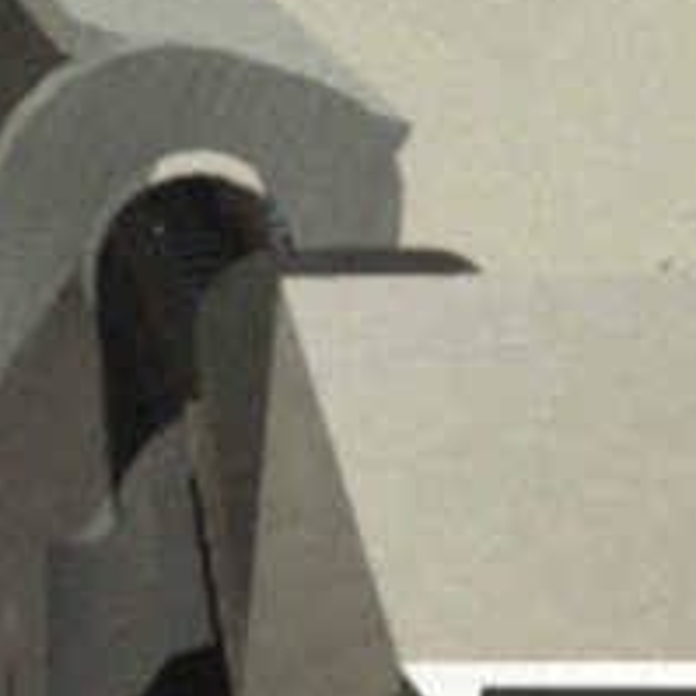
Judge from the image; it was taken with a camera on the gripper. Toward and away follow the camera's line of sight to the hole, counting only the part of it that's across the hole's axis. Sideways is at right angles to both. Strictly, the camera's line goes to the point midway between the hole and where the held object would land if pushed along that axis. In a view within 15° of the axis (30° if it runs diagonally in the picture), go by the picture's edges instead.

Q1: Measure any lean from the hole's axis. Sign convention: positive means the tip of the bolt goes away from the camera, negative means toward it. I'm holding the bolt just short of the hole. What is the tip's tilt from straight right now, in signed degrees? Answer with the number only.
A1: 13
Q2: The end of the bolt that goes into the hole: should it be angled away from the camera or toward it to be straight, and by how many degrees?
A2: Toward the camera, 13°
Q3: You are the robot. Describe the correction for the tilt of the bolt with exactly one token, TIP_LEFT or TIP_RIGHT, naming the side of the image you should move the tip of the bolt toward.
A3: TIP_LEFT
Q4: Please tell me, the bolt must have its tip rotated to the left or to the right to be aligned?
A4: To the left.
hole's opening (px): (181, 252)
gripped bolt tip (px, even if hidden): (191, 266)
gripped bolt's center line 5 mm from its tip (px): (195, 286)
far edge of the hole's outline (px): (231, 319)
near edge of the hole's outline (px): (126, 180)
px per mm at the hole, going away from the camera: 8.4
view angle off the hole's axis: 33 deg
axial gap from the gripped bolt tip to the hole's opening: 2.6 mm
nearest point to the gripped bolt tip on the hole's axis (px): (189, 264)
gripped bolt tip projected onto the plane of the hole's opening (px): (182, 254)
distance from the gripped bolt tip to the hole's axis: 0.3 mm
